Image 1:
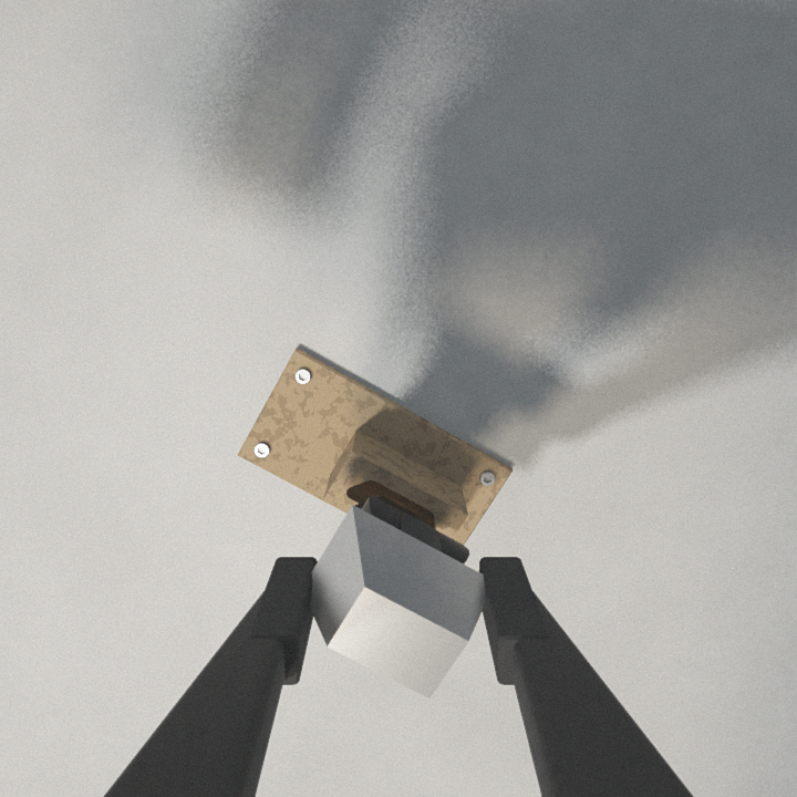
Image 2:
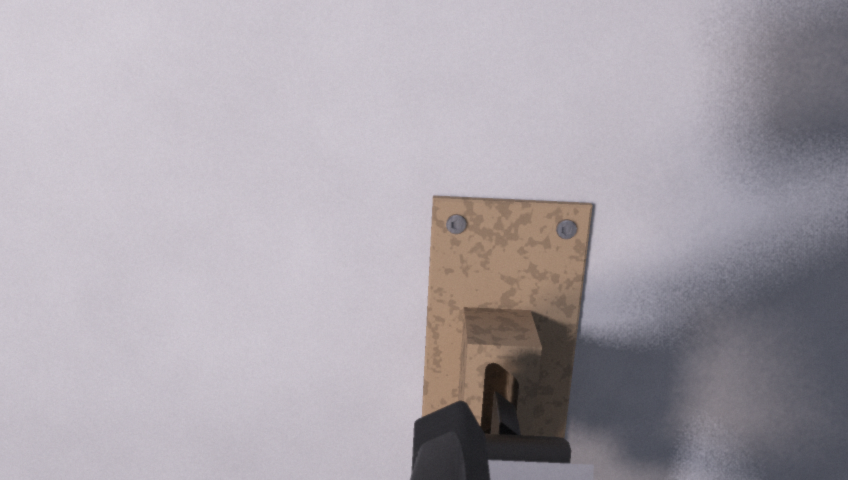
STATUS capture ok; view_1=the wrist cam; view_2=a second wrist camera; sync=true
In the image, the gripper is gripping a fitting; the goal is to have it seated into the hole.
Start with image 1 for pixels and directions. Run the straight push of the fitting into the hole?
Yes. It's lined up and straight, so guide it straight in.
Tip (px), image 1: (398, 510)
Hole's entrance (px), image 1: (395, 507)
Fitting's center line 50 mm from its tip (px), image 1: (398, 619)
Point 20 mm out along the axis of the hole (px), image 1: (395, 542)
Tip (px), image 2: (498, 423)
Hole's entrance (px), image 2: (498, 418)
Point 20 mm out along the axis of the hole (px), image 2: (507, 475)
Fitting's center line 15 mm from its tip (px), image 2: (505, 465)
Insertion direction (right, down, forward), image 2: [0.01, -0.31, 0.95]
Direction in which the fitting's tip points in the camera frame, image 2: [0.01, -0.31, 0.95]
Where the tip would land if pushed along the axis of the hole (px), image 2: (498, 421)
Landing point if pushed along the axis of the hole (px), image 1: (398, 509)
